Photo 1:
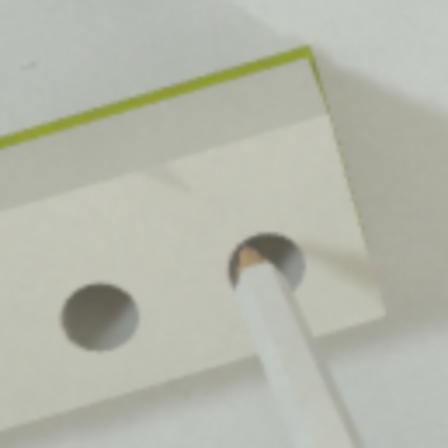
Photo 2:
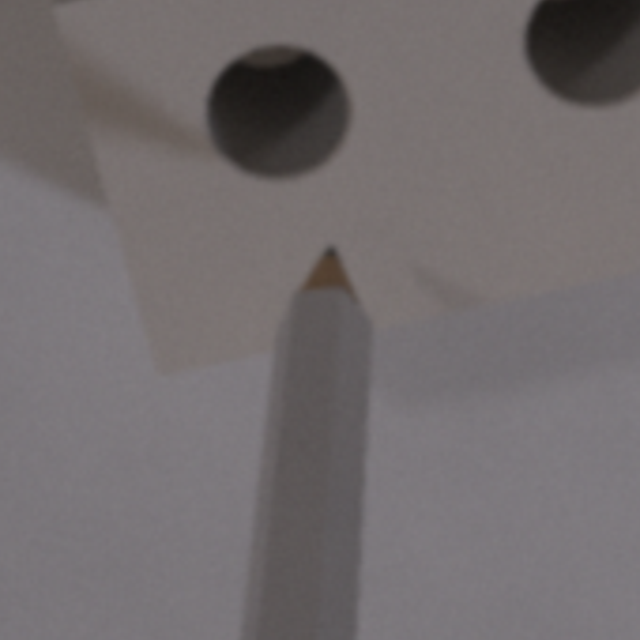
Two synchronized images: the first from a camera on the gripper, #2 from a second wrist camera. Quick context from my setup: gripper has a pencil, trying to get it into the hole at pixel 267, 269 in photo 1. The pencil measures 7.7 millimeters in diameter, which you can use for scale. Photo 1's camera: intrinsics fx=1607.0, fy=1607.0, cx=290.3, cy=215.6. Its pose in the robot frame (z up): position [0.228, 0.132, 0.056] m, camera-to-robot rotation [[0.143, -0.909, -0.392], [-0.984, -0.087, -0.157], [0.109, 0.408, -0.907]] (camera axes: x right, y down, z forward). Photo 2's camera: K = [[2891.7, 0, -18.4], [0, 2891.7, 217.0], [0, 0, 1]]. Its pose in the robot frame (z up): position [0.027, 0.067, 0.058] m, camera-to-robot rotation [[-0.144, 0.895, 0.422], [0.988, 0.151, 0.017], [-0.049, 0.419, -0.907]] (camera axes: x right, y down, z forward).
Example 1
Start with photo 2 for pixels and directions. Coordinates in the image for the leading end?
(331, 250)

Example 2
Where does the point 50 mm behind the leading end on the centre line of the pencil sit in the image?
(304, 565)

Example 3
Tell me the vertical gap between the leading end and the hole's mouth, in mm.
8.8 mm

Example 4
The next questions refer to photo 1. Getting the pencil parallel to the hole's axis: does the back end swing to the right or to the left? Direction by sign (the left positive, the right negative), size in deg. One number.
6

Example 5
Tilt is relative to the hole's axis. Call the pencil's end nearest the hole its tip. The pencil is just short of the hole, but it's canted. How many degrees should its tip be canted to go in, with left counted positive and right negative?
-6°

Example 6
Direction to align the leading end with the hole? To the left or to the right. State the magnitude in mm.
Right, 2.9 mm

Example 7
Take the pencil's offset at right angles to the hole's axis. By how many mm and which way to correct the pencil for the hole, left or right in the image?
2.9 mm right

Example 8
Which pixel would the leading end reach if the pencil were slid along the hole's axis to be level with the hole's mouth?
(238, 220)

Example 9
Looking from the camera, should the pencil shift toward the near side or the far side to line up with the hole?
Far side

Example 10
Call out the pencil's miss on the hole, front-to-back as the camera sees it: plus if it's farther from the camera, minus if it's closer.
-9.3 mm

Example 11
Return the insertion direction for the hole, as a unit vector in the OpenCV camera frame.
[-0.11, -0.41, 0.91]

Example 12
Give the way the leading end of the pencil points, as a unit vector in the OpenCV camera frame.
[-0.20, -0.40, 0.90]

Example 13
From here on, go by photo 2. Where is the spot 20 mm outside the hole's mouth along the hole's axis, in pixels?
(288, 210)

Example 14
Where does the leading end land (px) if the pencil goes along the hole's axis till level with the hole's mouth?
(324, 206)

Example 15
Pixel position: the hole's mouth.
(277, 113)

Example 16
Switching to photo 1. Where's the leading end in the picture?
(242, 244)

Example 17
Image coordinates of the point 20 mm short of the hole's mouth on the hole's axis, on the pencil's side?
(280, 329)

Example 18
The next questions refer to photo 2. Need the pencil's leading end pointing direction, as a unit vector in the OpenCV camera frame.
[0.14, -0.42, 0.90]

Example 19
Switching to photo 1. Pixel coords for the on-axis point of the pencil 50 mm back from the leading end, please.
(315, 412)

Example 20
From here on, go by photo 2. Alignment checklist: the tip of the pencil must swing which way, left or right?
left

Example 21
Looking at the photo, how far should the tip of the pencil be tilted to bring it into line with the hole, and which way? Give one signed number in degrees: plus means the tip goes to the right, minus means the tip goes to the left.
-6°
